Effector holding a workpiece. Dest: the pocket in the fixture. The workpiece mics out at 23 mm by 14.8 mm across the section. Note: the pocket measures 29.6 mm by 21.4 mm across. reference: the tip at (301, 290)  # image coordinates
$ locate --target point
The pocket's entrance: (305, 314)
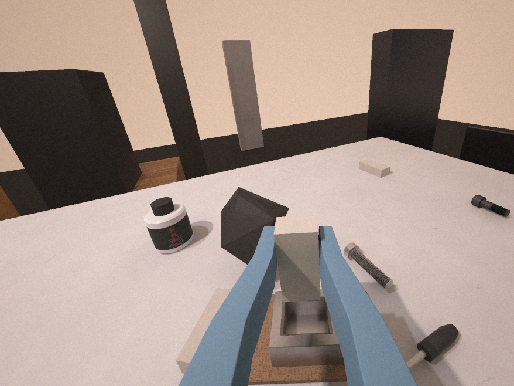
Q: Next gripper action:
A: It's lined up and straight, so push it straight in.
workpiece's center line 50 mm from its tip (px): (296, 226)
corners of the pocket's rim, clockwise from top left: (284, 300), (325, 298), (329, 330), (283, 332)
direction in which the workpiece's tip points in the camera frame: [0.06, 0.92, 0.40]
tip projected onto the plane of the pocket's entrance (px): (303, 314)
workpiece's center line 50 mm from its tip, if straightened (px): (296, 226)
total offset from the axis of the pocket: 1.5 mm
